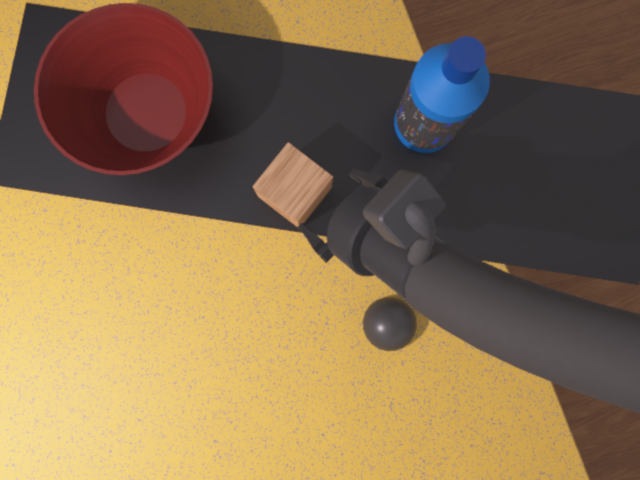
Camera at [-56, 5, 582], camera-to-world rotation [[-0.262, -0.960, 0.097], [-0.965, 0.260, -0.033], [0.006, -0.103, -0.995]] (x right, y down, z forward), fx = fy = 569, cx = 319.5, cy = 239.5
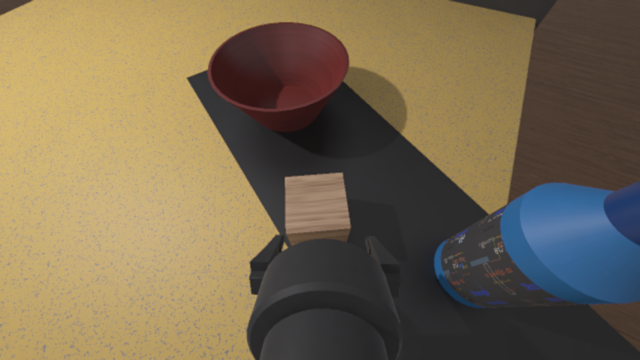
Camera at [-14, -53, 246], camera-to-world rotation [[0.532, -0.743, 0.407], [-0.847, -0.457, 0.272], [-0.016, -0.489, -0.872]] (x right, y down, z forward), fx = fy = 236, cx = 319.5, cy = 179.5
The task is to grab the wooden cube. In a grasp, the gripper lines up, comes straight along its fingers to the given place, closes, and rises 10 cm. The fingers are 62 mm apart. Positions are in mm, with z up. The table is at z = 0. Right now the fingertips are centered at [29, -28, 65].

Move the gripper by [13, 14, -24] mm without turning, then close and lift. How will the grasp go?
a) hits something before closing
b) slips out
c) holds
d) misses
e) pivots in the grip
c

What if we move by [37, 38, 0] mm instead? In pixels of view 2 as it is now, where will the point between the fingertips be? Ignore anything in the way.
[309, 179]

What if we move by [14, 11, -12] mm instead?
[321, 221]

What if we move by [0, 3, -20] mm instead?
[321, 242]

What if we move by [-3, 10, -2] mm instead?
[312, 235]

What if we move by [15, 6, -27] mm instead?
[328, 228]

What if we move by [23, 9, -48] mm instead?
[329, 227]

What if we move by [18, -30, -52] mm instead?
[361, 253]
